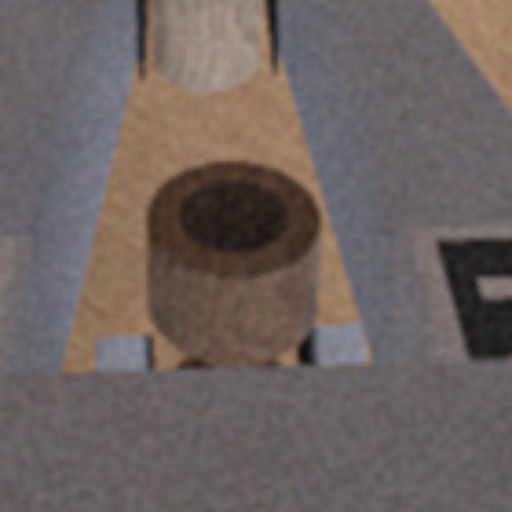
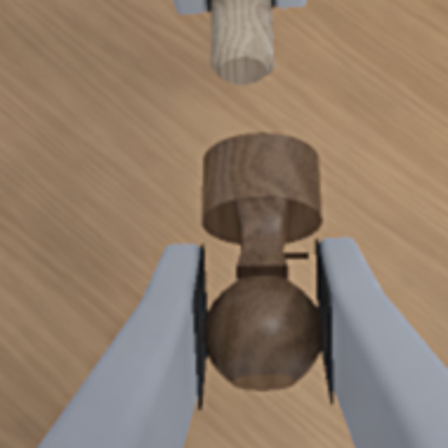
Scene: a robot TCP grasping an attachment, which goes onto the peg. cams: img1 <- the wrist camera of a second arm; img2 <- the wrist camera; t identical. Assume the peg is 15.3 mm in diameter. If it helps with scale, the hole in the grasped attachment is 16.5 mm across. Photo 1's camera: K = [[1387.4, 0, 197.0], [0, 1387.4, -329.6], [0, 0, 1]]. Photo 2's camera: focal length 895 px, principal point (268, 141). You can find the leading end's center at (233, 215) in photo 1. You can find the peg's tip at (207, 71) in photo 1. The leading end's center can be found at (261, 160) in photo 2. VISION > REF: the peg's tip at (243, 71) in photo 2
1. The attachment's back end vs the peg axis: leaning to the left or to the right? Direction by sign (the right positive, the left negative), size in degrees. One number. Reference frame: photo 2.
-2

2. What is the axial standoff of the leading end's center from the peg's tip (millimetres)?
24.9

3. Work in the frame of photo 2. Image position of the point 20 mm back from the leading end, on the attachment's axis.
(262, 243)

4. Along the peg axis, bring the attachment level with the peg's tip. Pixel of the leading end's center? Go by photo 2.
(257, 72)

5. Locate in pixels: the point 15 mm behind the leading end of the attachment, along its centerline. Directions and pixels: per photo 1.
(232, 296)

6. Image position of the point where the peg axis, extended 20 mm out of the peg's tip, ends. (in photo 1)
(210, 190)

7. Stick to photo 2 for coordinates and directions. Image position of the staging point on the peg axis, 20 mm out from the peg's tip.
(245, 141)

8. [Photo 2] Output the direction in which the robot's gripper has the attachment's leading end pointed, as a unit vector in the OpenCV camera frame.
[-0.02, -0.87, 0.49]

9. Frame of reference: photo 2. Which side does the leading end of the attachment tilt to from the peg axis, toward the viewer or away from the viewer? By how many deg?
2° toward

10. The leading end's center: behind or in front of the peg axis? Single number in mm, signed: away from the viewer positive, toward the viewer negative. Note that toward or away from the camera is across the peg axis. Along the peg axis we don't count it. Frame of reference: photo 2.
0.6

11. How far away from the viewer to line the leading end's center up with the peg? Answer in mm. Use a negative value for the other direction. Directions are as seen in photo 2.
-0.6

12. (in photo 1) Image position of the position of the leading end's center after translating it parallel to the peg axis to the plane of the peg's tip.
(230, 68)
